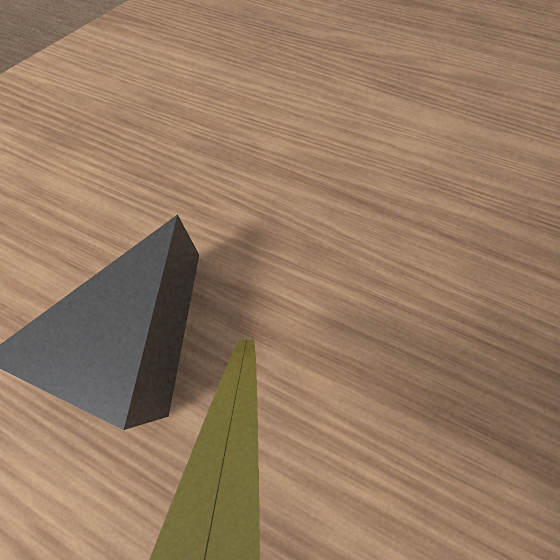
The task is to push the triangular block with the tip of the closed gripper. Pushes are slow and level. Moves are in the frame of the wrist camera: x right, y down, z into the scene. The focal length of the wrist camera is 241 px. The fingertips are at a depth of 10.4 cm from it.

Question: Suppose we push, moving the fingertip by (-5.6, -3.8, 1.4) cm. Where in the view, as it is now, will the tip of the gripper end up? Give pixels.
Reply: (137, 259)

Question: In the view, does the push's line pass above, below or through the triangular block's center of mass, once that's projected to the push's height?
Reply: Above it

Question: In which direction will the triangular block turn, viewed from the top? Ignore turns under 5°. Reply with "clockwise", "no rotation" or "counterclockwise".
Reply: counterclockwise

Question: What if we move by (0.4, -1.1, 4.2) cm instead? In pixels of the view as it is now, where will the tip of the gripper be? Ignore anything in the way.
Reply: (264, 307)

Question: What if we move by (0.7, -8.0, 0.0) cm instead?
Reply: (263, 157)

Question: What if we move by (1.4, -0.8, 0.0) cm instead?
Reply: (280, 324)

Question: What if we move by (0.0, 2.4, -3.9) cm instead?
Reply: (227, 474)

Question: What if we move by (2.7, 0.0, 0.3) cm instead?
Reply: (309, 342)
